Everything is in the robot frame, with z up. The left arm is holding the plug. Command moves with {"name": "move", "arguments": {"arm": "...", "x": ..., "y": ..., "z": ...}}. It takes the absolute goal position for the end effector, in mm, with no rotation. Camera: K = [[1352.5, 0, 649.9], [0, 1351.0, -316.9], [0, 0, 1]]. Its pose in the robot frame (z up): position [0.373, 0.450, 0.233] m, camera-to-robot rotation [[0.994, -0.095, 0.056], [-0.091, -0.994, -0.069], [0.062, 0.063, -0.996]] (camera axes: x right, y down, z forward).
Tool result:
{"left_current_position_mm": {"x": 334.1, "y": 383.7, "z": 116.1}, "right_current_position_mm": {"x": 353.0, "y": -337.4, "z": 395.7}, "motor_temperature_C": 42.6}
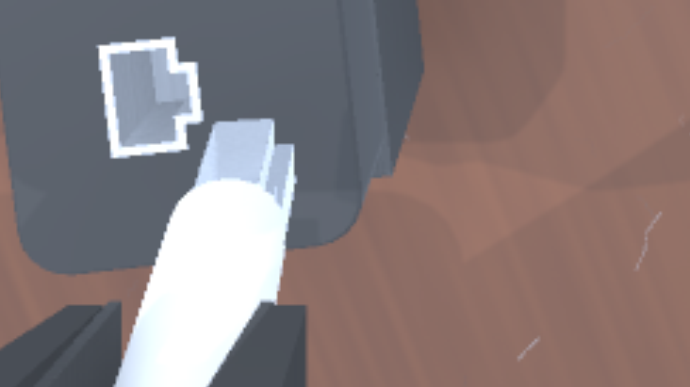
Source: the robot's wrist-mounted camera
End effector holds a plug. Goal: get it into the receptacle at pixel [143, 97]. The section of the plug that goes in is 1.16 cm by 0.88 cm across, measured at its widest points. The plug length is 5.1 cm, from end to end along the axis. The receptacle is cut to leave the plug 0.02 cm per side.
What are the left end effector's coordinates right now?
{"x": 334.1, "y": 383.7, "z": 116.1}
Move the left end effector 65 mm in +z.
{"name": "move", "arguments": {"arm": "left", "x": 334.1, "y": 383.7, "z": 181.1}}
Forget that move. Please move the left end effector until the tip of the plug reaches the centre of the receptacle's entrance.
{"name": "move", "arguments": {"arm": "left", "x": 319.6, "y": 389.4, "z": 105.3}}
